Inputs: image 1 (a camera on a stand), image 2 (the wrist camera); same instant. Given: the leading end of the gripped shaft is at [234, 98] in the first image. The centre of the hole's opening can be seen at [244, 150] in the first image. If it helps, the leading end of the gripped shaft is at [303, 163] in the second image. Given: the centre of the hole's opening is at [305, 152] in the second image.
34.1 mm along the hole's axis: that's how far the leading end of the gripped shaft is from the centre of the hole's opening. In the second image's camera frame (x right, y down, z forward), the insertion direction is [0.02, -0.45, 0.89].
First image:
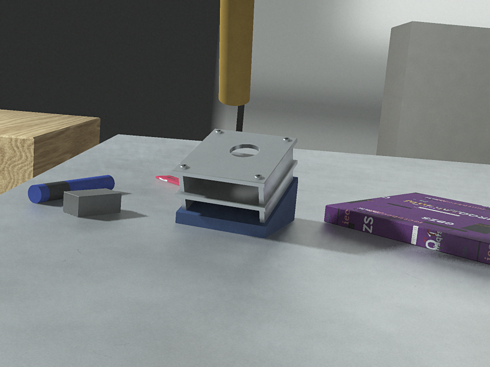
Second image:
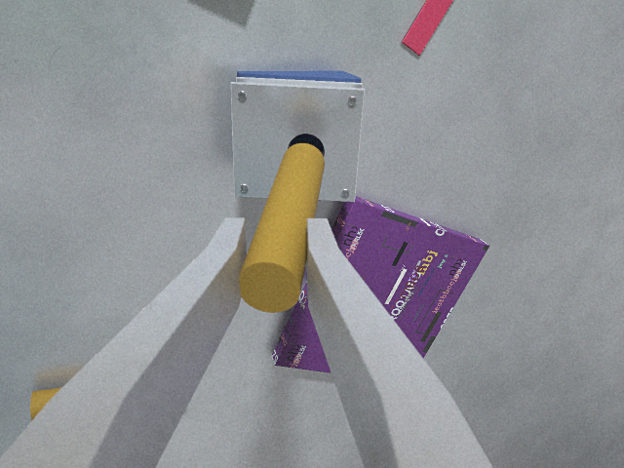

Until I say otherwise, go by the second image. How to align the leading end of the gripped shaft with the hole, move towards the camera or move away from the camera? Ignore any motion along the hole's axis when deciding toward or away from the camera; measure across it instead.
Away
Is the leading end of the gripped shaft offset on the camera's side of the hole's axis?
Yes
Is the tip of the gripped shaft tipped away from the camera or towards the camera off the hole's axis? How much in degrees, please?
Towards, 7°
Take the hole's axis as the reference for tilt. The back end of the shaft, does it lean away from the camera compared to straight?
Yes
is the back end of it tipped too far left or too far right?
left
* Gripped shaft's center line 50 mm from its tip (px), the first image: [236, 18]
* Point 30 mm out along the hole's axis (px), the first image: [242, 105]
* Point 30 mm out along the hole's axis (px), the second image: [303, 171]
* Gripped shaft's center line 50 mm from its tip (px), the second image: [287, 221]
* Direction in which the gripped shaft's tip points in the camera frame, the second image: [0.10, -0.54, 0.83]
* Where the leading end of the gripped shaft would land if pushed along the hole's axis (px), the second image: [306, 142]
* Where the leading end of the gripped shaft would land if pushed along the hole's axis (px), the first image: [237, 149]
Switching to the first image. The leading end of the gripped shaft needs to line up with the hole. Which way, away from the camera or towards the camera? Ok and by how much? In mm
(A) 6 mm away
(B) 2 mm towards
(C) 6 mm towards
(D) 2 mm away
B
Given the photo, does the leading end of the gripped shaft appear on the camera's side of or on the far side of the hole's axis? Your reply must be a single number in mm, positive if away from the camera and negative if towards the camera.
2
